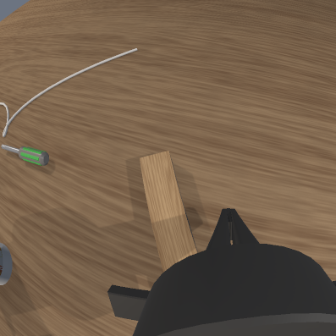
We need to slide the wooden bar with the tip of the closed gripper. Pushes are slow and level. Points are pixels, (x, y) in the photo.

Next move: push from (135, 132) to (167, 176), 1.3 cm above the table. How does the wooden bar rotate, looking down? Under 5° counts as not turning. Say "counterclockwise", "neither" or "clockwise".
clockwise
